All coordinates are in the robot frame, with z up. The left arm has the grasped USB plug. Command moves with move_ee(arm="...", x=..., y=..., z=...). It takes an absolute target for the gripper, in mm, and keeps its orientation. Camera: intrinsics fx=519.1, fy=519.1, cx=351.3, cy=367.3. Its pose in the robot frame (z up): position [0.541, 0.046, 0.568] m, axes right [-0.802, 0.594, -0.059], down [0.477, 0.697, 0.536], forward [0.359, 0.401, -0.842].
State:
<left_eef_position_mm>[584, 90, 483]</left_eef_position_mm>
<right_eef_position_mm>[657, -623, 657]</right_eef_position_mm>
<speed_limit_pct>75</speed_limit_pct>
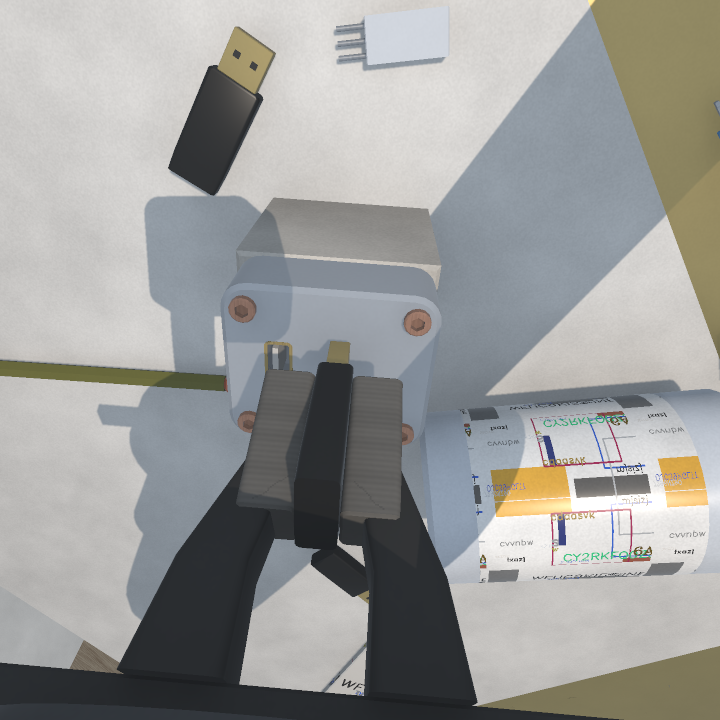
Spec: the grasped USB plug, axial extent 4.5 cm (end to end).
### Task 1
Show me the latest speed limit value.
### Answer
75%
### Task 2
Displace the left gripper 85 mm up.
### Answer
move_ee(arm="left", x=584, y=90, z=568)
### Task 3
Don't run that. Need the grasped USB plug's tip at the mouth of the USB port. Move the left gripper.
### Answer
move_ee(arm="left", x=598, y=84, z=481)
